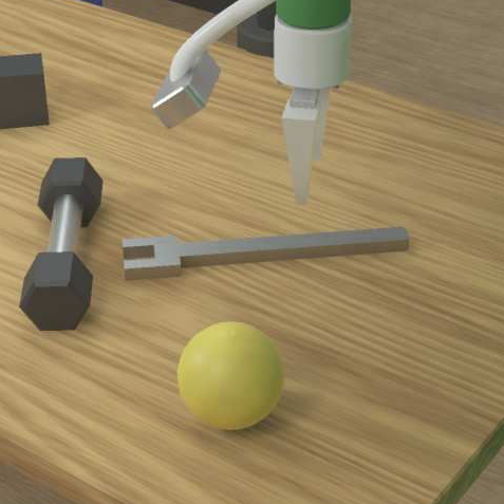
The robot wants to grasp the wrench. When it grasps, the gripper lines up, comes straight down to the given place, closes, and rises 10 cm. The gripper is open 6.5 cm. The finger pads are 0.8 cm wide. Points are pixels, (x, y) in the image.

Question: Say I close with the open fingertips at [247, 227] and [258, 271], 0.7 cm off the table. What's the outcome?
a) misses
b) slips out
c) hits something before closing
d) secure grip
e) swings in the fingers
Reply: d
